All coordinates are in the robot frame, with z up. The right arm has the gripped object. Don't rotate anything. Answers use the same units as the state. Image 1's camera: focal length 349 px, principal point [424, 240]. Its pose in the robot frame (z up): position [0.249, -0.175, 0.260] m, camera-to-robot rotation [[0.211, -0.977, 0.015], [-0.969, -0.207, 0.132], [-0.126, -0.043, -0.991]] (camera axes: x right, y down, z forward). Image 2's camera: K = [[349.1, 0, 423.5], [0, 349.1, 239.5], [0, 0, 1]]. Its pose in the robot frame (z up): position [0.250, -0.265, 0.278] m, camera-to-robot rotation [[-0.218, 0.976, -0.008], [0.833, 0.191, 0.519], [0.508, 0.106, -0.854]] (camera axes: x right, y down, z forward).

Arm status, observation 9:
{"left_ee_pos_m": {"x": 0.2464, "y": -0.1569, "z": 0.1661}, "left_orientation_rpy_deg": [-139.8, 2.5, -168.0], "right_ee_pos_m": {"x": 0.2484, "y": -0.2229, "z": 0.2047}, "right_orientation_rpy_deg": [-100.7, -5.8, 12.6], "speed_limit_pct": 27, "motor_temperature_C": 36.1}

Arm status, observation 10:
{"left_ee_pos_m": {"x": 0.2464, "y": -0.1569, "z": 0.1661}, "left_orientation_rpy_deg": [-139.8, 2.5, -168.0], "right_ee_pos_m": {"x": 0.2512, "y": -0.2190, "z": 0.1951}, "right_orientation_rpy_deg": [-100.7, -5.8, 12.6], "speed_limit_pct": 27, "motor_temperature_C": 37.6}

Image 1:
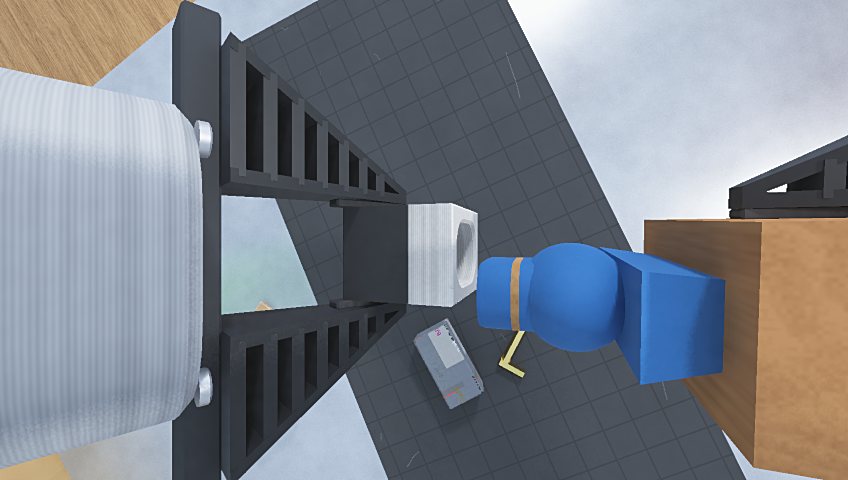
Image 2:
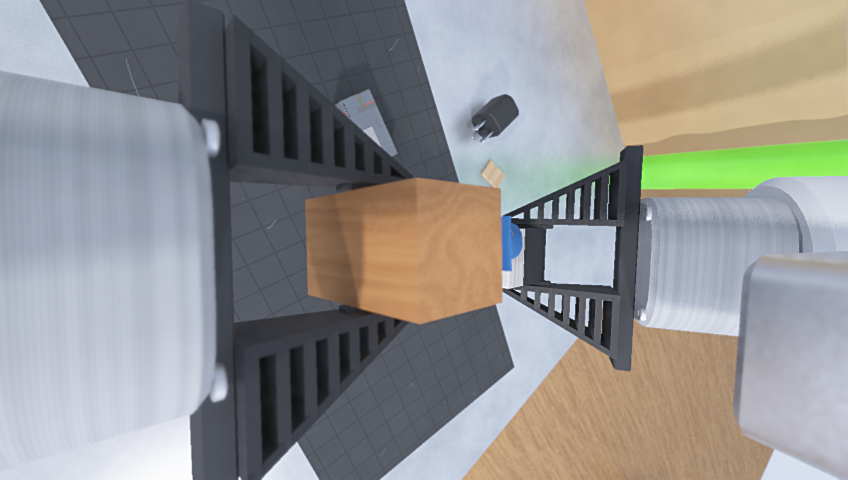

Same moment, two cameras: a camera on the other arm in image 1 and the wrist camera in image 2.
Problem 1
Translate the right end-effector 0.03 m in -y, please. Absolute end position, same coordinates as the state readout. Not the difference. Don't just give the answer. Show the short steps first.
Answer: Now at {"x": 0.2512, "y": -0.2190, "z": 0.1951}
Move by {"x": 0.0000, "y": -0.0300, "z": 0.0000}
x: 0.2512 + 0.0000 = 0.2512
y: -0.2190 - 0.0300 = -0.2490
z: 0.1951 + 0.0000 = 0.1951
Answer: {"x": 0.2512, "y": -0.2490, "z": 0.1951}
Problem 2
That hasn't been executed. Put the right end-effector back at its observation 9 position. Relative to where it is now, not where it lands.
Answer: {"x": -0.0028, "y": -0.0039, "z": 0.0096}
